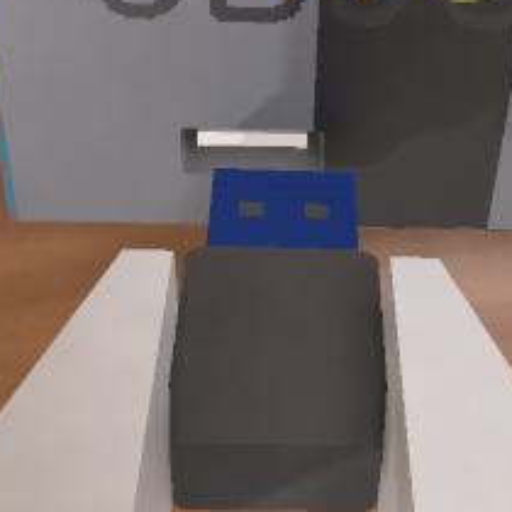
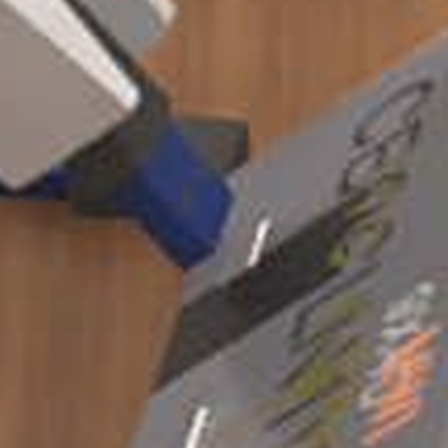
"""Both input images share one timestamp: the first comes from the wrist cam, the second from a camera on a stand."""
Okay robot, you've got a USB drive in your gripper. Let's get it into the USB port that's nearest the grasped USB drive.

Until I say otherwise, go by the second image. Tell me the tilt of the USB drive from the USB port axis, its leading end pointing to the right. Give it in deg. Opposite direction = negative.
-0.6

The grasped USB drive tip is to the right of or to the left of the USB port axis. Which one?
Left

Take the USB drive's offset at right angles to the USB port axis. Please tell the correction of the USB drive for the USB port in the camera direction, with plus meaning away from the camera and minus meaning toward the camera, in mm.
+2.0 mm

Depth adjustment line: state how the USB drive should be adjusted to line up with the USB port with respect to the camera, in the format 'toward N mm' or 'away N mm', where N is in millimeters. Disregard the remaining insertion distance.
away 2.0 mm
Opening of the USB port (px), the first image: (252, 153)
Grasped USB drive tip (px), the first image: (284, 189)
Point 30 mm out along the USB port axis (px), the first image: (244, 407)
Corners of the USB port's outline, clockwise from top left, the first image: (179, 127), (324, 131), (321, 177), (181, 174)
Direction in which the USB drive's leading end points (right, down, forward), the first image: [-0.04, -0.66, 0.75]
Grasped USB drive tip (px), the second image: (210, 235)
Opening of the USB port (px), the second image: (246, 243)
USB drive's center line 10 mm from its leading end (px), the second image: (147, 166)
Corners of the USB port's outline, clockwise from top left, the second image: (239, 223), (274, 200), (254, 263), (218, 286)
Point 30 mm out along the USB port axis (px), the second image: (57, 40)
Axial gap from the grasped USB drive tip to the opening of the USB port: 4.0 mm
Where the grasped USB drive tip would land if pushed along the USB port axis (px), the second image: (235, 261)
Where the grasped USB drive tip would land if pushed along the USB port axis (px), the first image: (284, 162)

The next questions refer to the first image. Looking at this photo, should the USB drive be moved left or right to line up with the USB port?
It should be moved left.
